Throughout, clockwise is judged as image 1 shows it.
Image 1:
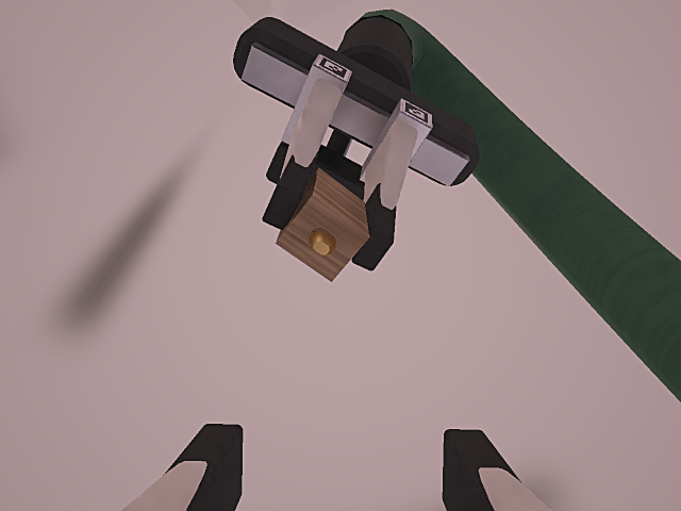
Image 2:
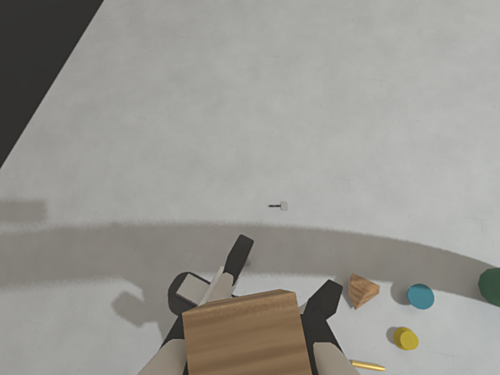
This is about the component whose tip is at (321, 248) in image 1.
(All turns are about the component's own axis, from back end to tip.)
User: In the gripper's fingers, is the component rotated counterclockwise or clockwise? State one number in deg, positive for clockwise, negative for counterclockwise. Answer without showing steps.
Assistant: 11
